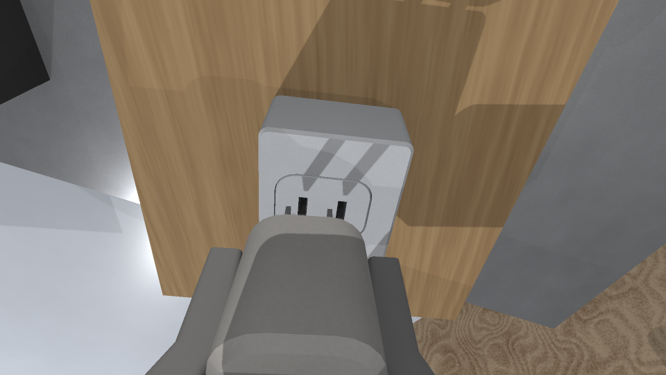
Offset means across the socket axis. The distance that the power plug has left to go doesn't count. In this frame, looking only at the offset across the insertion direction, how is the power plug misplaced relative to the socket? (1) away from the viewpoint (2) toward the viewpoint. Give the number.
2
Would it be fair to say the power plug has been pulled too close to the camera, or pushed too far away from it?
pulled
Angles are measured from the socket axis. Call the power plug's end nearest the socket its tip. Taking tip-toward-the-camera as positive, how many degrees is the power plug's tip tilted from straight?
-9 degrees
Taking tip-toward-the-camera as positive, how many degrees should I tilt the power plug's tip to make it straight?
9 degrees
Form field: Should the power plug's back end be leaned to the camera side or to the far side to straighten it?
The back end should be leaned 9° to the far side.
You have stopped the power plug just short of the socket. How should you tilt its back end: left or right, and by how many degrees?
Left, 2°
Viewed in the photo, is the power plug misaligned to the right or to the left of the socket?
Left
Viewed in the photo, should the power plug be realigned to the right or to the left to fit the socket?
Right
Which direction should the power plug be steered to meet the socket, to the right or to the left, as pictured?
It should be steered to the right.
